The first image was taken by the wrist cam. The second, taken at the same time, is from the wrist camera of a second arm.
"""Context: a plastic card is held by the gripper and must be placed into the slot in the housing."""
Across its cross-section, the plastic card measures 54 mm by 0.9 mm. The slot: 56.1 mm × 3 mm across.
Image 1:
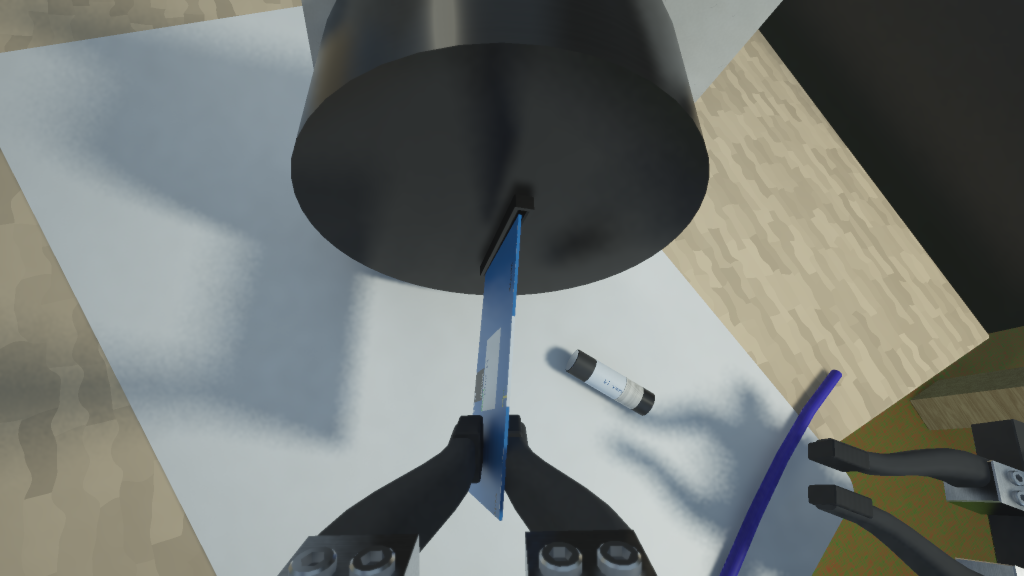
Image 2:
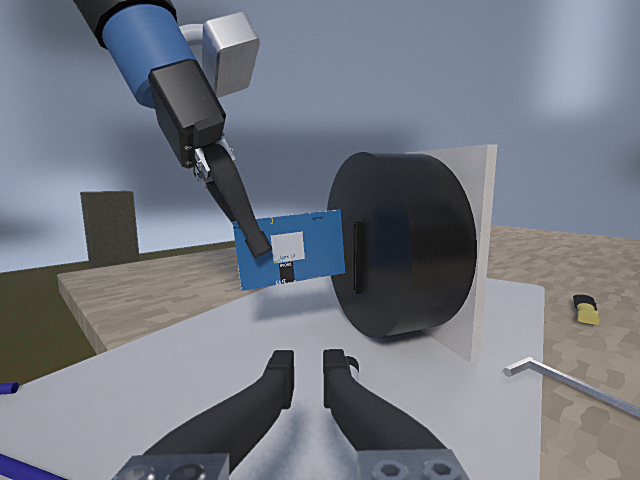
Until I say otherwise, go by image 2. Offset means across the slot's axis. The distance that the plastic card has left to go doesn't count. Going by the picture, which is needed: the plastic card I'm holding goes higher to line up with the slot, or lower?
lower

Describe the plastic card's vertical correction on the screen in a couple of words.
Move it down

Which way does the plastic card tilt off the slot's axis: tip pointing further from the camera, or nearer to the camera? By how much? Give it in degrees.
4.3 deg nearer

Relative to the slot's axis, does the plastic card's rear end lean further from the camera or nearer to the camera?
further

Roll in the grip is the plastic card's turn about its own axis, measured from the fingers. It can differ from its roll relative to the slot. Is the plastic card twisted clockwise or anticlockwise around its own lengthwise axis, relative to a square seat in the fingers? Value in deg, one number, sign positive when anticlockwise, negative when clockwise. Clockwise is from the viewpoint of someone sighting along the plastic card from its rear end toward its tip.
-14.3

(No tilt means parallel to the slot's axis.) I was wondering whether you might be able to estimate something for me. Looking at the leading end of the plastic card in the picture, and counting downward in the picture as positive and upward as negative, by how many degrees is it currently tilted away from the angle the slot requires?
-3.6°

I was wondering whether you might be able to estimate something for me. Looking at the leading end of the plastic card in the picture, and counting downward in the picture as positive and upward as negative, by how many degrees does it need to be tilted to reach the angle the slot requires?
+3.6°

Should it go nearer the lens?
Yes

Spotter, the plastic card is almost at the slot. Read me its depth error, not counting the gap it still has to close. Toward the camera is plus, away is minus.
-1.4 mm
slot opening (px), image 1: (503, 248)
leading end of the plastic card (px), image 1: (500, 248)
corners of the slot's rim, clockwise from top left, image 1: (519, 211), (527, 212), (491, 276), (485, 275)
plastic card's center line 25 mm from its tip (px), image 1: (495, 311)
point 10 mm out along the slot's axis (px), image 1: (503, 269)
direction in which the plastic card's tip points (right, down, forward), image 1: [0.06, -0.94, 0.34]
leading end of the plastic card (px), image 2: (342, 241)
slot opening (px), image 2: (354, 258)
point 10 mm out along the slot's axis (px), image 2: (343, 259)
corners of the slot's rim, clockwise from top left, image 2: (353, 224), (355, 225), (354, 291), (352, 290)
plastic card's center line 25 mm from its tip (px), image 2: (314, 245)
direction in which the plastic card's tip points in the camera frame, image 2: [0.95, -0.13, 0.30]
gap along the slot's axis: 8.2 mm
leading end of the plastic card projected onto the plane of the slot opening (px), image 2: (351, 240)
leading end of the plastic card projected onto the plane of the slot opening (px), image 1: (500, 229)
